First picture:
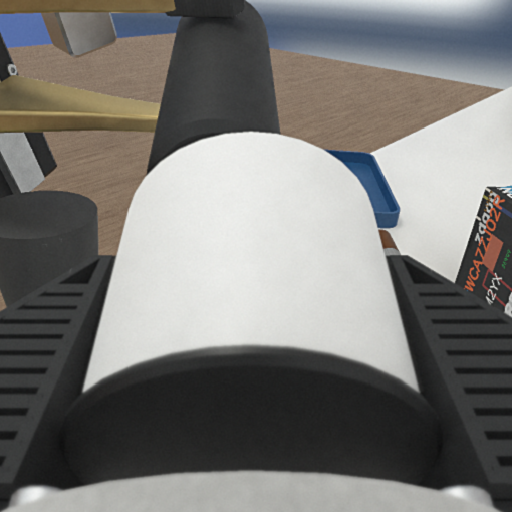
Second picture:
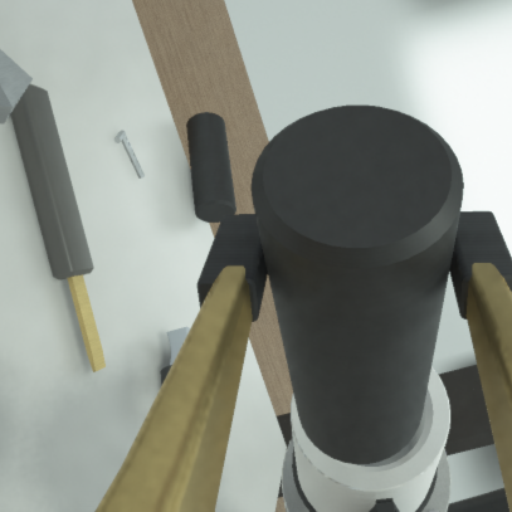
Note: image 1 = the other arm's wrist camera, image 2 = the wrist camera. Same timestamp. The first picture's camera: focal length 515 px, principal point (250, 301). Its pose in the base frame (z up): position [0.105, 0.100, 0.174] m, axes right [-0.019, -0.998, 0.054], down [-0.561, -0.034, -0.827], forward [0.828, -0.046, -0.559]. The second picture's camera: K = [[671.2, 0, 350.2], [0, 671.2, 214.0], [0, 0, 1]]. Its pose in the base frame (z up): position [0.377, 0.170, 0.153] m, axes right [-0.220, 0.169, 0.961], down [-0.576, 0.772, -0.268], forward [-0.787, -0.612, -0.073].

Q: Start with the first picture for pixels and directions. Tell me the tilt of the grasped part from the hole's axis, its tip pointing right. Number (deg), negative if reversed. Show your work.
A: Tip at (216, 189)
50 mm back along its center line: (220, 92)
If it were straight, that would be at (224, 85)
The difference has a component of 3.8 px left
At about 3.45 px/mm, that's 3.8 / 3.45 = 1.1 mm
Its tail end leans asin(1.1 / 50) = 1° that way, so its tip points right
Answer: 1
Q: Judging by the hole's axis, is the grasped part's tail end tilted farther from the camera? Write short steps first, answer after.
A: Tip at (216, 189)
50 mm back along its center line: (220, 92)
If it were straight, that would be at (224, 85)
The difference has a component of 7.0 px farther from the camera
At about 3.35 px/mm, that's 7.0 / 3.35 = 2.1 mm
Its tail end leans asin(2.1 / 50) = 2° that way, so its tip points closer to the camera
Answer: Yes
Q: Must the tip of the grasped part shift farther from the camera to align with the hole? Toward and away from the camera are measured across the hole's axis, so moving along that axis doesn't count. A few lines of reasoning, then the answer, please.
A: The first picture: tip at (216, 189), hole at (250, 241)
The second picture: tip at (360, 403), hole at (370, 408)
Let g be the gap along the axis, d the offset away from the first picture's camera, and s the offset to the right in the first picture
s ≈ -7.5 mm
In the first picture it looks 11.5 mm out along the axis: 0.66 g - 0.75 d - 0.04 s = 11.5
In the second picture it looks -2.7 mm across the axis (right is positive): -0.96 d - 0.29 s = -2.7
Solving: g = 22.7 mm, d = 5.1 mm
Answer: No
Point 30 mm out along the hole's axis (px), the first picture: (250, 153)
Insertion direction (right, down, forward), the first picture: [0.00, 0.75, -0.67]
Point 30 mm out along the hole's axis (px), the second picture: (375, 360)
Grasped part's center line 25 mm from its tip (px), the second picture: (359, 360)
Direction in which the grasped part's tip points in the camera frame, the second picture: [0.02, 0.61, 0.80]
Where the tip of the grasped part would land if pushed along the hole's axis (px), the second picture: (357, 436)
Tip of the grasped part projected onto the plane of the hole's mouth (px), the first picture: (211, 259)
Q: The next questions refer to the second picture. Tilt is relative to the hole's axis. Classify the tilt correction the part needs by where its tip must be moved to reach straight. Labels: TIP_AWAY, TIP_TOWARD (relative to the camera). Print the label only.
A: TIP_TOWARD
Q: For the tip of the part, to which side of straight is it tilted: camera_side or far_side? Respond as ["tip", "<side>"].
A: ["tip", "far_side"]
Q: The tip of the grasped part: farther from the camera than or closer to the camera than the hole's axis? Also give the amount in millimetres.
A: 8.6 mm closer
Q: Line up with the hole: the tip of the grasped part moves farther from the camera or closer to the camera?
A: Farther
